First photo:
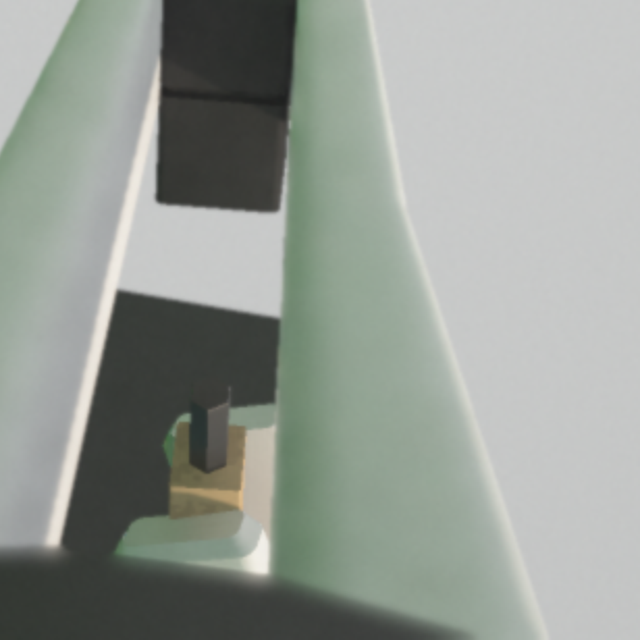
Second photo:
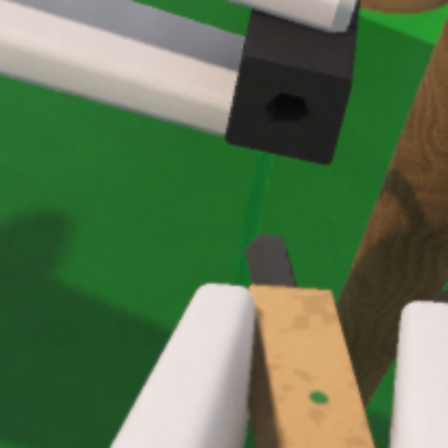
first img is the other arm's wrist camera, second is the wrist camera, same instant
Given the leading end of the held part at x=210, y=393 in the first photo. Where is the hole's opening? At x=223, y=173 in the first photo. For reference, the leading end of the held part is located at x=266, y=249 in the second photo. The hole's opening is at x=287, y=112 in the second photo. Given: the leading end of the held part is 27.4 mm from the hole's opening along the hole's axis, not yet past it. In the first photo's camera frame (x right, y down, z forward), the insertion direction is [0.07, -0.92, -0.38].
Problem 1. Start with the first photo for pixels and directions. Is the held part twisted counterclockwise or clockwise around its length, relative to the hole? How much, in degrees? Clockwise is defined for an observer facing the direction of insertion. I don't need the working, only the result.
Clockwise, 1 deg
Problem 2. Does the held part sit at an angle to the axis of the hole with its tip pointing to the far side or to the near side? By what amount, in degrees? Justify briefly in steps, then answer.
Tip at x=210, y=393
10 mm back along its center line: x=208, y=450
If it were straight, that would be at x=206, y=467
The difference has a component of 15.1 px to the far side
At about 6.26 px/mm, that's 15.1 / 6.26 = 2.4 mm
Its back end leans asin(2.4 / 10) = 14° that way, so its tip points to the near side
Answer: Near side, 14 deg
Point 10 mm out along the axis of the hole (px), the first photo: x=218, y=256
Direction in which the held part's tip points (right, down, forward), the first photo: [0.06, -0.80, -0.59]
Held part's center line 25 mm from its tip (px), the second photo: x=305, y=413
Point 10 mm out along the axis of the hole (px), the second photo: x=280, y=158
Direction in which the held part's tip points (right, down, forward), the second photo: [-0.22, -0.61, 0.76]
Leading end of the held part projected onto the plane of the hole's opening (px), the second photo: x=287, y=113
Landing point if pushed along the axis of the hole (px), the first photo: x=221, y=173
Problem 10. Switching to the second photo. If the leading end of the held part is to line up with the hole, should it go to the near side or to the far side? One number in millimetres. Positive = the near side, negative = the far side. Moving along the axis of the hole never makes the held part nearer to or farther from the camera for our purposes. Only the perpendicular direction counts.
0.2
